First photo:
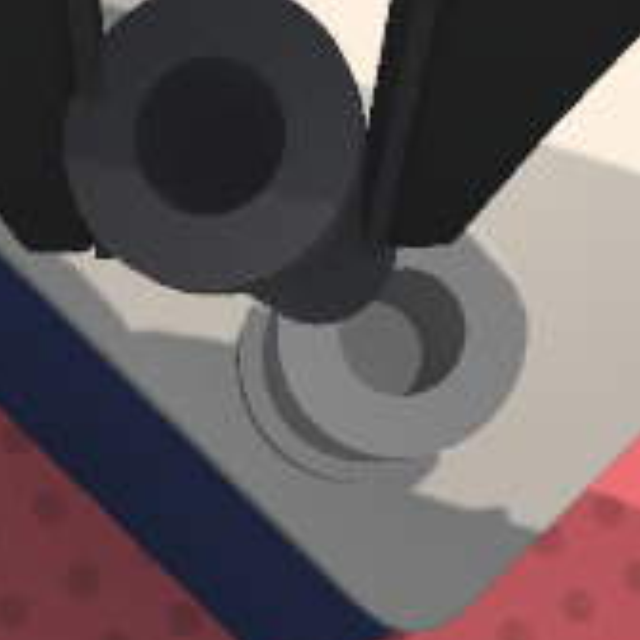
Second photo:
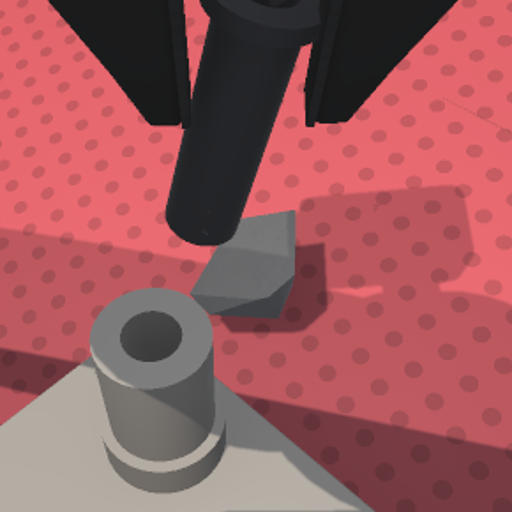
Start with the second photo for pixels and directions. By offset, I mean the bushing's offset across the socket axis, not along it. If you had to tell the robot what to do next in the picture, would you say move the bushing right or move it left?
I'd say move it left.
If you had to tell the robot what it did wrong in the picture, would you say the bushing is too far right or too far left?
I'd say it's too far right.
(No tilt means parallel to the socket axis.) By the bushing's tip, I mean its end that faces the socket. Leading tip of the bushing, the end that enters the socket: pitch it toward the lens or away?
Toward the lens
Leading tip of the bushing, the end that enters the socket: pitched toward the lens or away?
Away
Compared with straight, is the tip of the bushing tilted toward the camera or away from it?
The tip is tilted 2° away from the camera.
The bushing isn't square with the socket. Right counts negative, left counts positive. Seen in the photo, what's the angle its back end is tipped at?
-13°
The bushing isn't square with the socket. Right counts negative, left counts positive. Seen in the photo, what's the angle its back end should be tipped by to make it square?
13°
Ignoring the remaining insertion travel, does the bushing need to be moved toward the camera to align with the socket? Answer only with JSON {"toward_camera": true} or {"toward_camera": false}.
{"toward_camera": false}
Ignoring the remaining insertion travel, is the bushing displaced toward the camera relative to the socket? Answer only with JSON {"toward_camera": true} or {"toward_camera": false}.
{"toward_camera": true}
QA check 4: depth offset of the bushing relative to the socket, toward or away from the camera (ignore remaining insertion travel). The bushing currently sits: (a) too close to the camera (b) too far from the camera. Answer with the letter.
a
